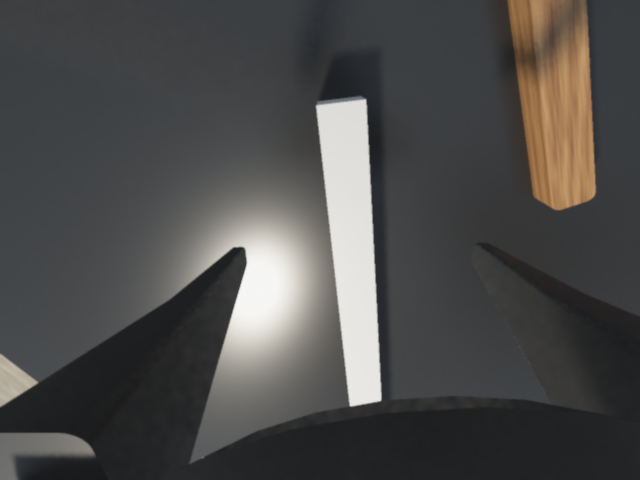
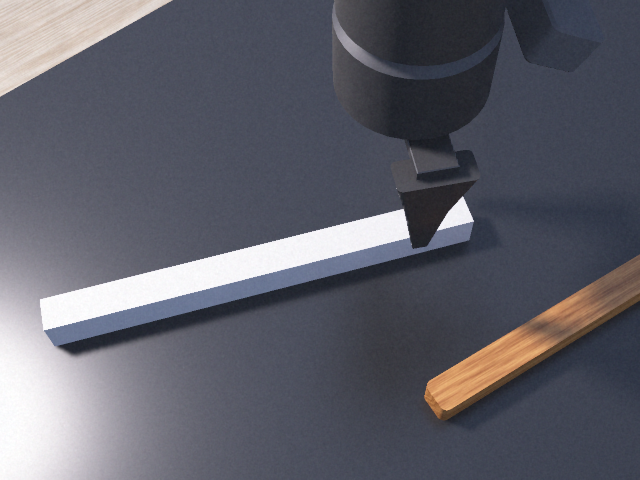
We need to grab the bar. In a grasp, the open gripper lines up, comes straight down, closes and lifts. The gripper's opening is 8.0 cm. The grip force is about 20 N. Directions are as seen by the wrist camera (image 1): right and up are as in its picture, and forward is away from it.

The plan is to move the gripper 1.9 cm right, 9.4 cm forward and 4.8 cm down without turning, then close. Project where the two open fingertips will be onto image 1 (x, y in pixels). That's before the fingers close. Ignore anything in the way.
(308, 323) and (434, 322)

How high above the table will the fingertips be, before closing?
0.6 cm

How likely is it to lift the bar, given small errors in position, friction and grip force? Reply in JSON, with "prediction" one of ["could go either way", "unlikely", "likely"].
{"prediction": "likely"}
